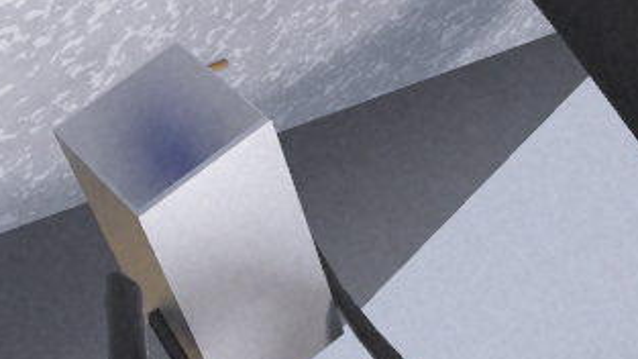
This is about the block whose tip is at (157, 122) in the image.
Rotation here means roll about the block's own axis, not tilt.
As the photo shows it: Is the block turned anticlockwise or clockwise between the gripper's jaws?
Anticlockwise
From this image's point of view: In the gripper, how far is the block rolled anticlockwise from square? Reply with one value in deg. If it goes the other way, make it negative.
+5.4
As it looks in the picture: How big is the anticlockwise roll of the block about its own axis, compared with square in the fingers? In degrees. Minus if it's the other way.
+5.4
